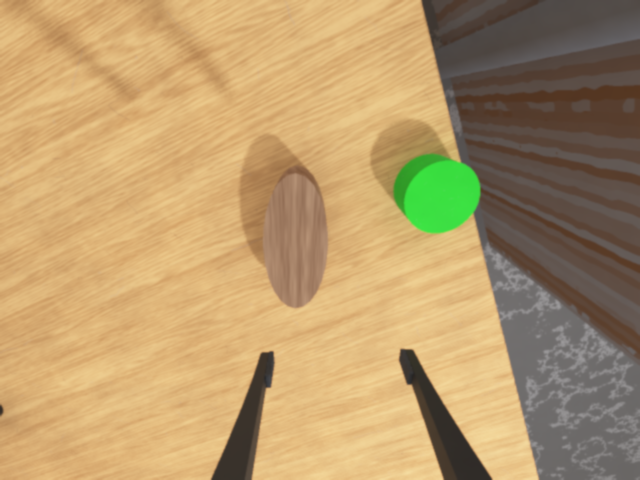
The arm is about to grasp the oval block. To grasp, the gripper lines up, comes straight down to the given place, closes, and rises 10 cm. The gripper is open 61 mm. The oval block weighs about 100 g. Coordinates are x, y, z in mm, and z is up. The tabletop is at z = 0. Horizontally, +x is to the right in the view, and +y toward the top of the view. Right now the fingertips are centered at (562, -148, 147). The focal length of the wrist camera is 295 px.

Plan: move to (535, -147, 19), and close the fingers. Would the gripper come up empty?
No.
